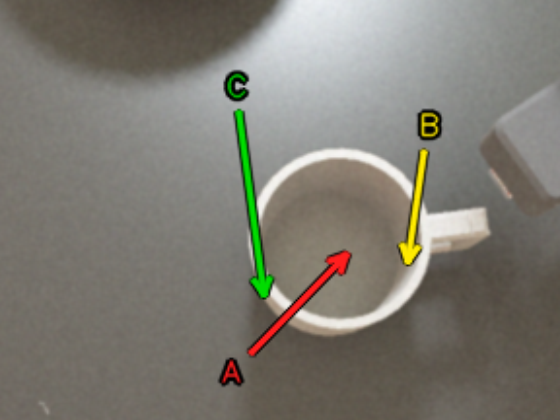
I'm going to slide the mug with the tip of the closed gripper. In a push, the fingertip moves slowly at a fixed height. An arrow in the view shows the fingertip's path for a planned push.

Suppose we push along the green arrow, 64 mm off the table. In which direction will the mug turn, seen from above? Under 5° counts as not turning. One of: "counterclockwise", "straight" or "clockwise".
counterclockwise
